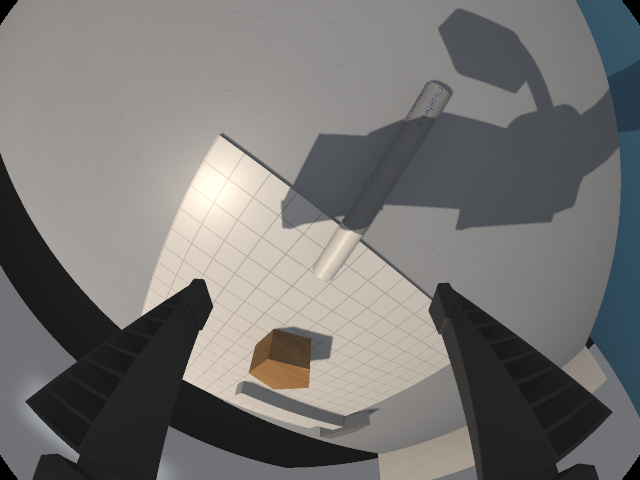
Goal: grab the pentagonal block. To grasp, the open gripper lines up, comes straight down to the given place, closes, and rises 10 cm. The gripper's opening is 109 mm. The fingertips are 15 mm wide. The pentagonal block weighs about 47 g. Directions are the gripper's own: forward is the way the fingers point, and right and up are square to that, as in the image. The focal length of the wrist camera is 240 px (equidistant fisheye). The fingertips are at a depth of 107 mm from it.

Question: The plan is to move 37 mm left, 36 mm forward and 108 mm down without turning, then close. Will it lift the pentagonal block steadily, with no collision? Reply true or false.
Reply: true
